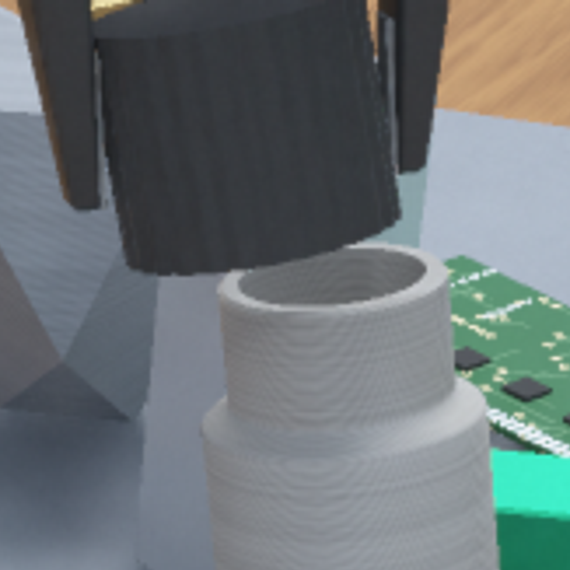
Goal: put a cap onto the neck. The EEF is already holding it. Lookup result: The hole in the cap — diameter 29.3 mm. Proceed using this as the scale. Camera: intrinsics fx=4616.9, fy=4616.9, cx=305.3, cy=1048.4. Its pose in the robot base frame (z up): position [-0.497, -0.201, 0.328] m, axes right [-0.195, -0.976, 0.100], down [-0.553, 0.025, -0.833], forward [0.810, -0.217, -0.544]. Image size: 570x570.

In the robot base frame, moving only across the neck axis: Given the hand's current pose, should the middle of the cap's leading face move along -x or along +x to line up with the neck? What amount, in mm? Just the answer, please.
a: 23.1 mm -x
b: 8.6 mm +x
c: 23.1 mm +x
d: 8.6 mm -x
c
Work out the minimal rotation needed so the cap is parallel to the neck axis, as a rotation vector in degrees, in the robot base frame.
[4, -6, 0]
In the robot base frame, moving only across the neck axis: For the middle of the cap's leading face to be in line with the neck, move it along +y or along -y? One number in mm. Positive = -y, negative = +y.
12.0
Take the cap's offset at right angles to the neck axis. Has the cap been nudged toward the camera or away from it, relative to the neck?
Toward it
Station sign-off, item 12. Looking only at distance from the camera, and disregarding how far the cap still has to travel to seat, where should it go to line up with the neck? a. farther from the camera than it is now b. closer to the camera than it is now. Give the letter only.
a
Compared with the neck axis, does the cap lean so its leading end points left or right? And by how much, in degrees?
right, 4.9°
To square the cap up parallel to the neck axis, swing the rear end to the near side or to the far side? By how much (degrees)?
near side, 5.3°
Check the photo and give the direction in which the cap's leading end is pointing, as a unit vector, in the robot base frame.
[-0.25, -0.22, -0.94]
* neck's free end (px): (332, 276)
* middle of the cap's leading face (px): (263, 238)
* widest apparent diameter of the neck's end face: 221 px
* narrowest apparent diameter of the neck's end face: 66 px
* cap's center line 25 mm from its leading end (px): (226, 27)
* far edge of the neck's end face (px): (328, 244)
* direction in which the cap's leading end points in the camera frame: [0.17, 0.92, 0.36]
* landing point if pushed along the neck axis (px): (273, 344)
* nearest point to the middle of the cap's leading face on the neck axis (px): (323, 173)
